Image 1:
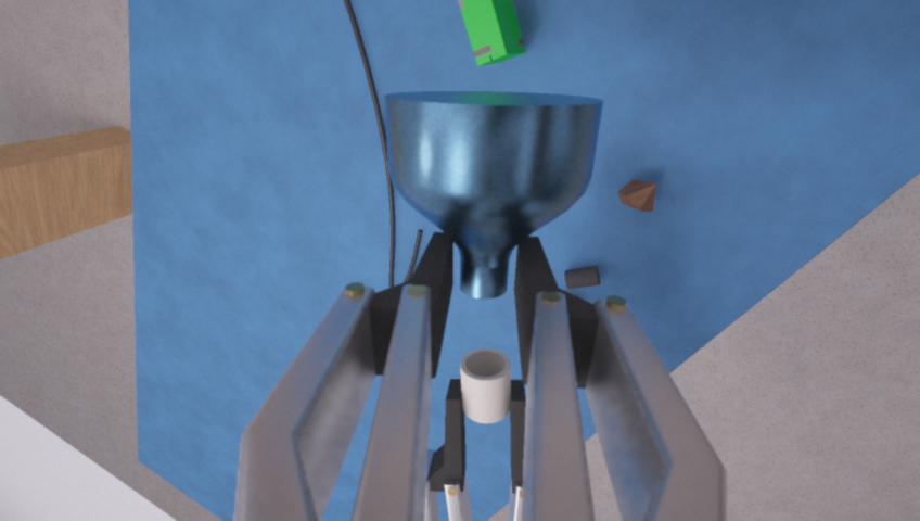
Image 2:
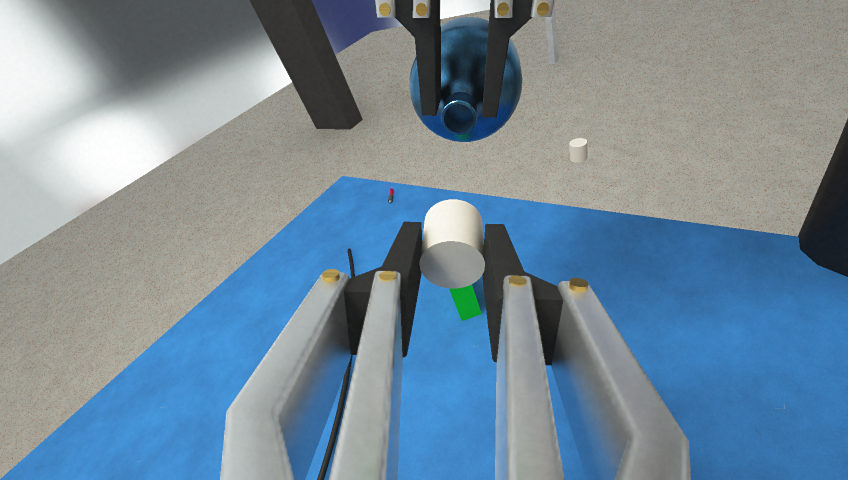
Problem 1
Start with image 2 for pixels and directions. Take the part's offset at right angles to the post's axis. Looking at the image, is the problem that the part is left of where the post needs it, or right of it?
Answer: It's right of it.
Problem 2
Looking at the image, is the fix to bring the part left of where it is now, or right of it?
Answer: The fix is to bring it left.
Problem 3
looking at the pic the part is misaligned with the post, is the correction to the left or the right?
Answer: to the left
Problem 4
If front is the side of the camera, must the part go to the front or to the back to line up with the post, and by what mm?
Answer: To the front, 22.0 mm.
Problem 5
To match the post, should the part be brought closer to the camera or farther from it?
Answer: Closer
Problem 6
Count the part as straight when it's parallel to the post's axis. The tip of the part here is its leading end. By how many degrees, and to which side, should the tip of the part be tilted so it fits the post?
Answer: 3.9° to the right
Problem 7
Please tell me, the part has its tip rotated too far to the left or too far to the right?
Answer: Too far to the left.
